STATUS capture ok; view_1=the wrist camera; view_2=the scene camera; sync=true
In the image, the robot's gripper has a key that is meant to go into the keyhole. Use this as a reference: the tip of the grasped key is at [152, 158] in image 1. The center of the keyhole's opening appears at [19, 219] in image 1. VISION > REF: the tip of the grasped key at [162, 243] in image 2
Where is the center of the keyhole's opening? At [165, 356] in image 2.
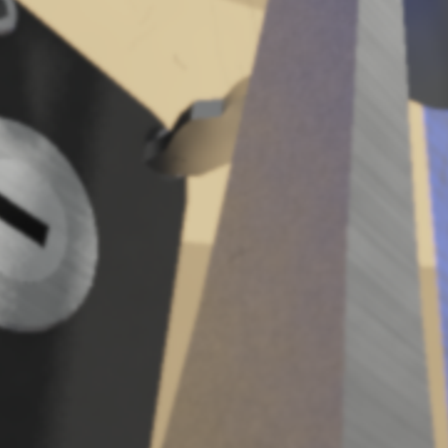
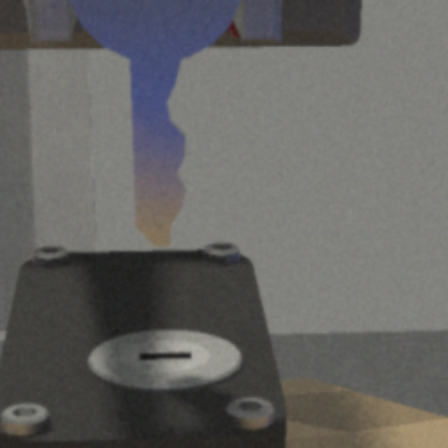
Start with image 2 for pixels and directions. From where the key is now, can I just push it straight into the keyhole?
Yes. It's lined up and straight, so guide it straight in.
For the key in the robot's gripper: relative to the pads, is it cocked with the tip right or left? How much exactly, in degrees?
0 degrees
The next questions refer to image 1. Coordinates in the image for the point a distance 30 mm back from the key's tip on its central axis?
[404, 45]
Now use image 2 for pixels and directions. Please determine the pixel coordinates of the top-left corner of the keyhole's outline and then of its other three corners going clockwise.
[138, 353], [191, 352], [191, 359], [139, 360]
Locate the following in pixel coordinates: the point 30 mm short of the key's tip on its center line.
[156, 31]
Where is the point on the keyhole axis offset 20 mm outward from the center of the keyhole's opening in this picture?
[161, 228]
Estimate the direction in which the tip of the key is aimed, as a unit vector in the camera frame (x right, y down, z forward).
[0.00, 0.88, 0.47]
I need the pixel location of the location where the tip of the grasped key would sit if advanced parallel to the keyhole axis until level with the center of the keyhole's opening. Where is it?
[165, 356]
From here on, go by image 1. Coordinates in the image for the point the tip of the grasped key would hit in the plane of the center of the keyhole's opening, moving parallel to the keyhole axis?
[19, 218]
